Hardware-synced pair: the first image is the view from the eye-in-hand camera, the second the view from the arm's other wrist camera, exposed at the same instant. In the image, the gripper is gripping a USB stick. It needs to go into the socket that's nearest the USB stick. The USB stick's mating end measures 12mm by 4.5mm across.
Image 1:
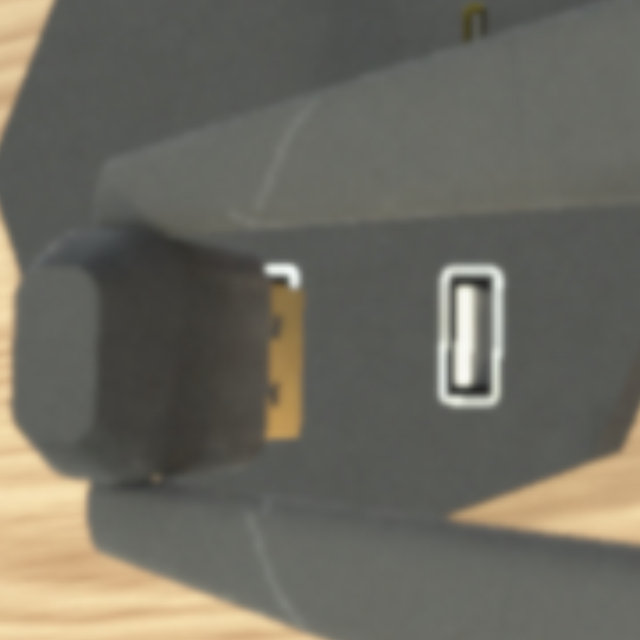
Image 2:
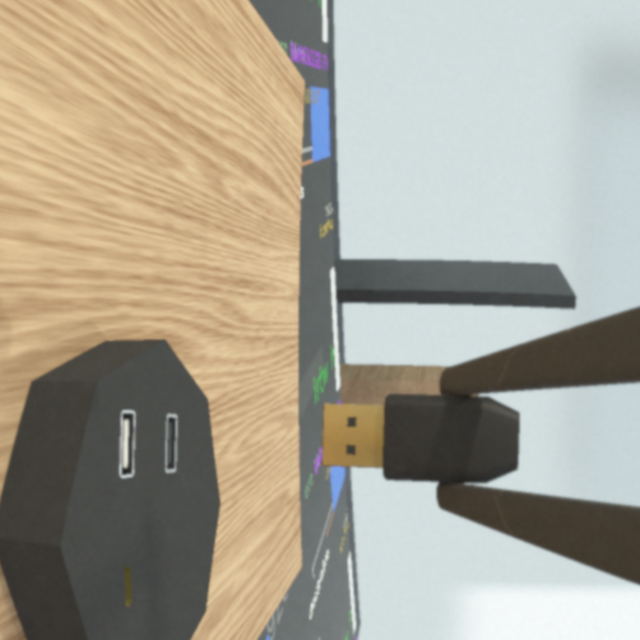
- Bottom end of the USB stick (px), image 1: (276, 361)
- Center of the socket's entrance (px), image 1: (470, 335)
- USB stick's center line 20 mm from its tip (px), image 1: (171, 357)
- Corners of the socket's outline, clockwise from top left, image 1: (447, 271), (497, 272), (493, 400), (443, 398)
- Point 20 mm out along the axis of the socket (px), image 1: (410, 330)
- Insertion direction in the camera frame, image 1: [0.51, 0.02, 0.86]
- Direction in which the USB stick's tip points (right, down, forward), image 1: [0.51, 0.02, 0.86]
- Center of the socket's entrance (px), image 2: (127, 443)
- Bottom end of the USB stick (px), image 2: (324, 434)
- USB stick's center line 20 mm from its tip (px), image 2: (427, 438)
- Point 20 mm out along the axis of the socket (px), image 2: (217, 447)
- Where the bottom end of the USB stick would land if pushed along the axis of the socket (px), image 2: (138, 428)
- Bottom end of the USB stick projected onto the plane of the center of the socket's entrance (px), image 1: (425, 365)
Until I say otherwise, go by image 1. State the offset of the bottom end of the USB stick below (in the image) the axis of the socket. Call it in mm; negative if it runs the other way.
3.2
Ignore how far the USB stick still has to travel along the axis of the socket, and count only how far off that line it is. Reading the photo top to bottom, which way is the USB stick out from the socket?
Toward the bottom
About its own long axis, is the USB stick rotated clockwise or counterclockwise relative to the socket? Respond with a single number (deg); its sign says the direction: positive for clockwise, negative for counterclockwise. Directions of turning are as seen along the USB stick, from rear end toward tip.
0.0
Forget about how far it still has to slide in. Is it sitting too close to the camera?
No
